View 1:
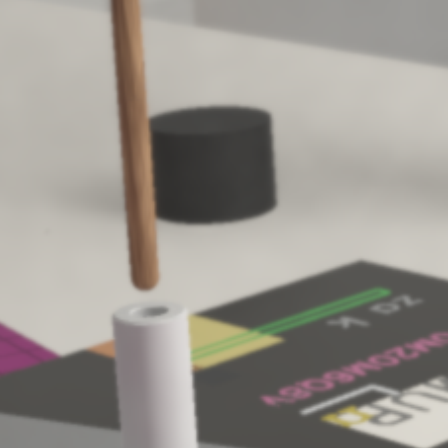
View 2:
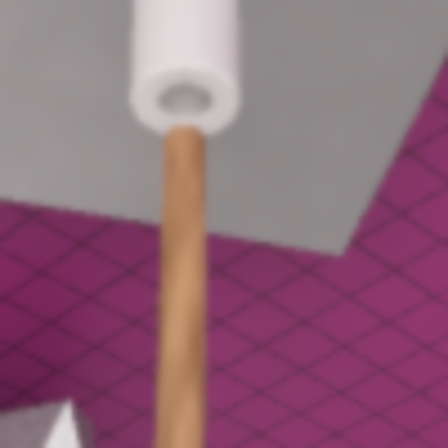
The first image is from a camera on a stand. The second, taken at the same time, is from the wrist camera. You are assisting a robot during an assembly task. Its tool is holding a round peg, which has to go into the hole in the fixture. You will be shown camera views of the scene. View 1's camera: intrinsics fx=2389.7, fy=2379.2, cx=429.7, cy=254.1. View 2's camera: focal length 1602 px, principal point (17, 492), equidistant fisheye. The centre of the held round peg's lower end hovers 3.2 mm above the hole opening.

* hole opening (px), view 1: (149, 311)
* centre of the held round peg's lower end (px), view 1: (145, 290)
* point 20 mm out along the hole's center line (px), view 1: (139, 179)
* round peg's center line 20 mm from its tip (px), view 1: (136, 157)
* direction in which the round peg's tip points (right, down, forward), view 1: [0.04, 0.96, 0.27]
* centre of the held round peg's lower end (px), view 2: (185, 128)
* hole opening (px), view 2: (185, 103)
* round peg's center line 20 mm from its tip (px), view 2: (183, 289)
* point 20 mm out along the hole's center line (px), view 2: (184, 260)
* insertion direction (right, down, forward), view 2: [0.07, -0.87, 0.49]
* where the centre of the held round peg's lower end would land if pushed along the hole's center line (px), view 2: (185, 105)
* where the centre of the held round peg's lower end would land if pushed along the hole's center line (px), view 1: (147, 311)

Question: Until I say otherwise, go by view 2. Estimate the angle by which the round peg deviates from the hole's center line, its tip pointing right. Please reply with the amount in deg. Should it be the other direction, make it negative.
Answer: 0

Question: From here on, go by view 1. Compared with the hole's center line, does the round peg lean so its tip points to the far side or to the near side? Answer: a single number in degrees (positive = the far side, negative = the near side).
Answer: 0
